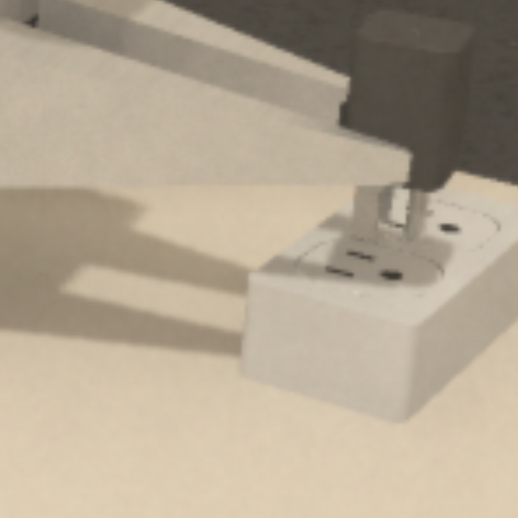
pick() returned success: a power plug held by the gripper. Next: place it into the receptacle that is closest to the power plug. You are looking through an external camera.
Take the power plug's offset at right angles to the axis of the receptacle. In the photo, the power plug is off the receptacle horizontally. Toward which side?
The right side

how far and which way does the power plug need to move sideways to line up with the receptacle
3.8 mm left

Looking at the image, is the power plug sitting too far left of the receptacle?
No
